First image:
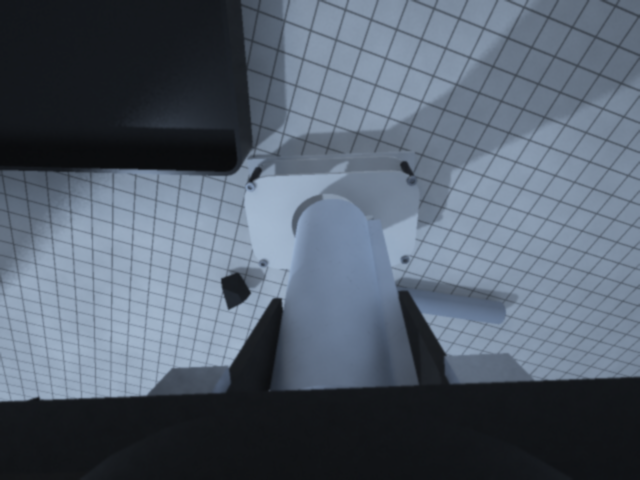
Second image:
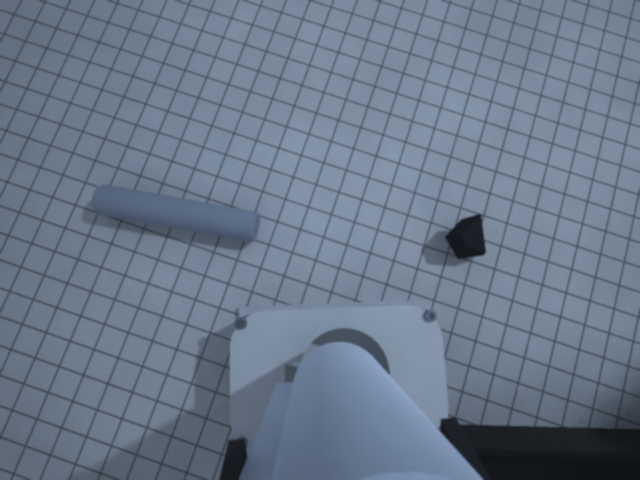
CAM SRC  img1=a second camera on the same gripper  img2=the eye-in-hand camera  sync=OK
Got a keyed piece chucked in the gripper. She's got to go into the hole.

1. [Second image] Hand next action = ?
Turn the keyed piece 2.8 deg clockwise, as seen from its back end. Move the keyed piece 3.4 mm right and 3.7 mm up in the image. Then push it straight in.
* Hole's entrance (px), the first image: (327, 226)
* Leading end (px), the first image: (332, 230)
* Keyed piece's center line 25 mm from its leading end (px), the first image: (332, 254)
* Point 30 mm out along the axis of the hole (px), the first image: (326, 254)
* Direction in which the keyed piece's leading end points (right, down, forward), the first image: [0.03, -0.53, 0.85]
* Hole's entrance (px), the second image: (344, 374)
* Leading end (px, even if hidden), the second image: (339, 389)
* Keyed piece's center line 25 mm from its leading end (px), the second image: (343, 407)
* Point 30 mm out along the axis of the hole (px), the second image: (351, 392)
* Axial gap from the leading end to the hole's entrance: 10.8 mm
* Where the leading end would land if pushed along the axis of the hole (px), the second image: (337, 383)
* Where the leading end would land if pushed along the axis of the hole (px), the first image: (332, 221)
